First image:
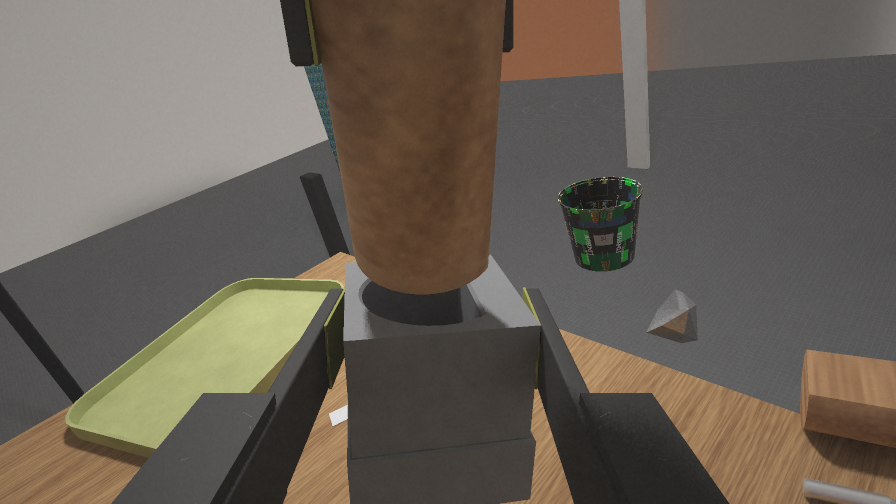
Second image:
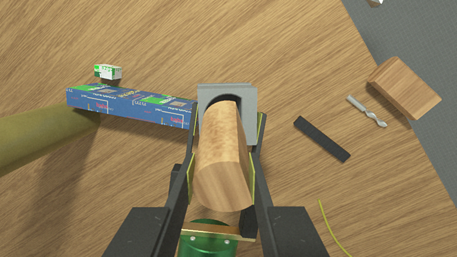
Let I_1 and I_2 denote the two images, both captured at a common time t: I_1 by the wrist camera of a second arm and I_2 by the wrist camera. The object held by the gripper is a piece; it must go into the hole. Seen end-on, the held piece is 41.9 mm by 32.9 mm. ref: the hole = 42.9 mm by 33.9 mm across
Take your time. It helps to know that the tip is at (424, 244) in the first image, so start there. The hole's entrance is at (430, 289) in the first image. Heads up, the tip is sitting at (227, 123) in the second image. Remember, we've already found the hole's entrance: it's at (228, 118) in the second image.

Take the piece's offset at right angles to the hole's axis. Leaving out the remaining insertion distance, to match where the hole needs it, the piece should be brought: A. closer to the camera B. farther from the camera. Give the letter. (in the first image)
B
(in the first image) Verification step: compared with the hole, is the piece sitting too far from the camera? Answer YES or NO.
NO
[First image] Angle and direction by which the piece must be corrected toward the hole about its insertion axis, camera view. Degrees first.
16° clockwise
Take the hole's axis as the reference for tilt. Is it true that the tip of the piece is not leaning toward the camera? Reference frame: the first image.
Yes
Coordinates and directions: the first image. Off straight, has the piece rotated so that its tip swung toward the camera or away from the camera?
Away from the camera
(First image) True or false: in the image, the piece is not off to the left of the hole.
False
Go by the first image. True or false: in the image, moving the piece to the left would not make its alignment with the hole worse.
False
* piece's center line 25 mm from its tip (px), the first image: (421, 171)
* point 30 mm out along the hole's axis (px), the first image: (430, 196)
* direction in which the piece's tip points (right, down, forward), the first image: [0.01, 0.75, 0.66]
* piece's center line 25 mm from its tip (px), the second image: (227, 140)
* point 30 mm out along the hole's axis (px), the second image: (230, 125)
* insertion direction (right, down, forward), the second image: [-0.08, -0.25, 0.97]
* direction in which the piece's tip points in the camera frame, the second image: [0.00, -0.54, 0.84]
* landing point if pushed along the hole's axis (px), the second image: (225, 119)
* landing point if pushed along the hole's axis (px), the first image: (425, 291)
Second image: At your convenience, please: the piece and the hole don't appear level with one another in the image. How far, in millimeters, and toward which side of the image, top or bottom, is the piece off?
Toward the bottom, 1.2 mm
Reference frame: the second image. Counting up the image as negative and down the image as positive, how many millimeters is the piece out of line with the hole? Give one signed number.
+1.2 mm
